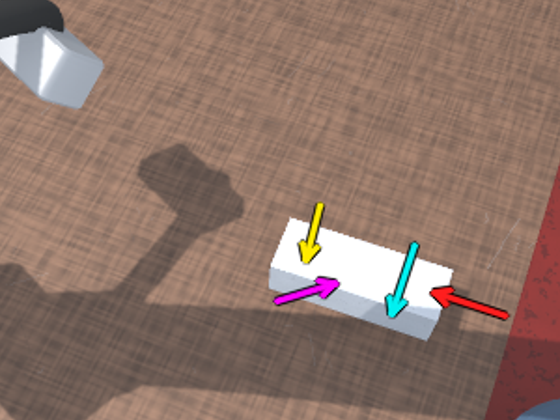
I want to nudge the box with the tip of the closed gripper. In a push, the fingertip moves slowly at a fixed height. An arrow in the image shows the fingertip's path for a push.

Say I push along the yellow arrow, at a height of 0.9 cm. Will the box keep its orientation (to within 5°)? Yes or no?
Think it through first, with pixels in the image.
The push goes from (320, 205) to (306, 259).
In the image, it goes mostly down.
The center of mass is at (358, 279).
The push's line passes left of the center of mass.
Pushing down, left of the center of mass, turns it counterclockwise.
Answer: No
